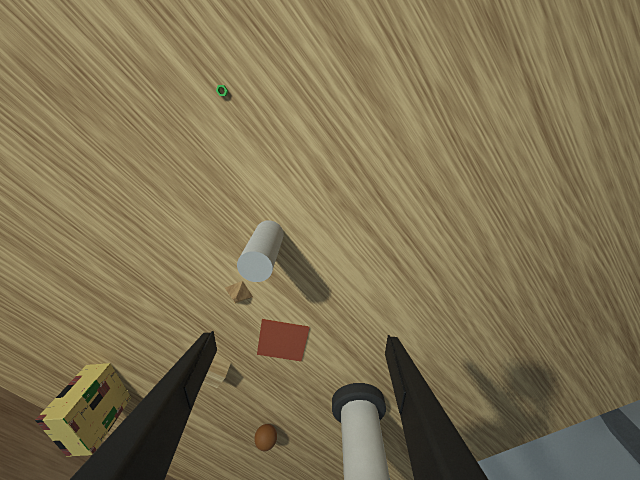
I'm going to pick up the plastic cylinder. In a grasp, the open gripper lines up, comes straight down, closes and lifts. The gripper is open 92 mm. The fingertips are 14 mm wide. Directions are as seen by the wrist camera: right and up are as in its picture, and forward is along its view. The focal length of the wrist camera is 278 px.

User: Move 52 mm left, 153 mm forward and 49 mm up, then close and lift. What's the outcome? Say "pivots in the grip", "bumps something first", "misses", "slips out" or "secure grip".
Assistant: secure grip
